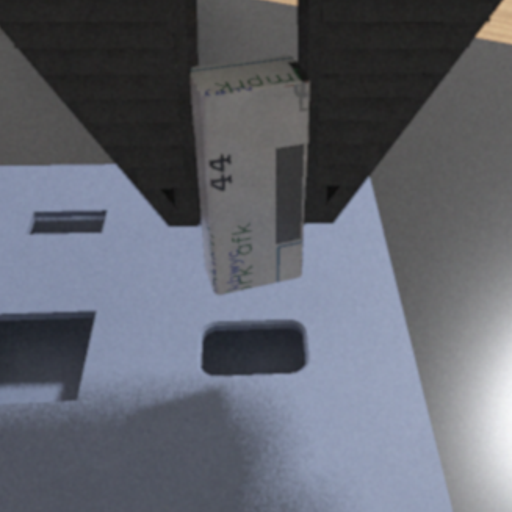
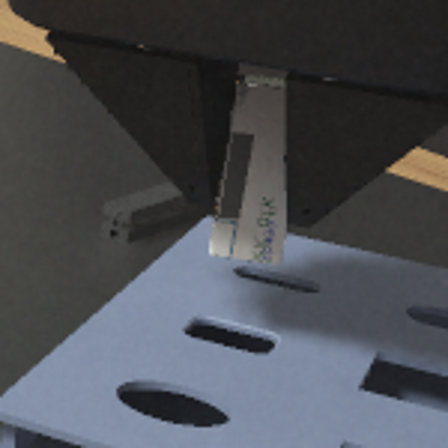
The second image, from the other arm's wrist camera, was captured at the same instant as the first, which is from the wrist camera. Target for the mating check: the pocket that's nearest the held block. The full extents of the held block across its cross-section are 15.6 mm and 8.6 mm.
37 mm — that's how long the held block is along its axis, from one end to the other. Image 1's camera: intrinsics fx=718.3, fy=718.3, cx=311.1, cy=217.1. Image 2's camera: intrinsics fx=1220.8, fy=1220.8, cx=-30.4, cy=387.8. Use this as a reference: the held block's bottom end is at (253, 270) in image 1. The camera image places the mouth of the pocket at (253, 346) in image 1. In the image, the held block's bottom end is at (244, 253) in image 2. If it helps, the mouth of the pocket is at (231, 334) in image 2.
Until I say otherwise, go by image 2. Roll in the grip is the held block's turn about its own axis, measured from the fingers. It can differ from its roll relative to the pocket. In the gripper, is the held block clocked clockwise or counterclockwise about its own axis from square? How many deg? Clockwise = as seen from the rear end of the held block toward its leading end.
counterclockwise, 15 degrees
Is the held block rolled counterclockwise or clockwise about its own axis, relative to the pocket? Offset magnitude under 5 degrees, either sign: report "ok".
counterclockwise
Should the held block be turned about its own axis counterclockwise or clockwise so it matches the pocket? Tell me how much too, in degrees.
clockwise, 15 degrees
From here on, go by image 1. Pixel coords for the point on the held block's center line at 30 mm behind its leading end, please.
(250, 120)
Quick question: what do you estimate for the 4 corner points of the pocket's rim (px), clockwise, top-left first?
(202, 324), (302, 320), (307, 371), (199, 375)
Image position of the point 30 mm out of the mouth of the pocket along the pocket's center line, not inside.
(250, 222)
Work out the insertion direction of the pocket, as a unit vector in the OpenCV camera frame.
[-0.03, 0.79, 0.61]
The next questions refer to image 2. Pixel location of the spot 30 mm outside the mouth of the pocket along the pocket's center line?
(254, 208)
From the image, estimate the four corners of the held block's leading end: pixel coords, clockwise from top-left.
(209, 242), (280, 252), (281, 265), (208, 255)
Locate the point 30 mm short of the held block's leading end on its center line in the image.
(269, 118)
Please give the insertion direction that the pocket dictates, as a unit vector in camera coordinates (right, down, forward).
[-0.06, 0.88, 0.46]
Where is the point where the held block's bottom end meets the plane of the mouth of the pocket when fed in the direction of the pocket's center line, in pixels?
(230, 333)
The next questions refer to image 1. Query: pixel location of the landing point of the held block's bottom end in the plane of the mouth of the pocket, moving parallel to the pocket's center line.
(254, 346)
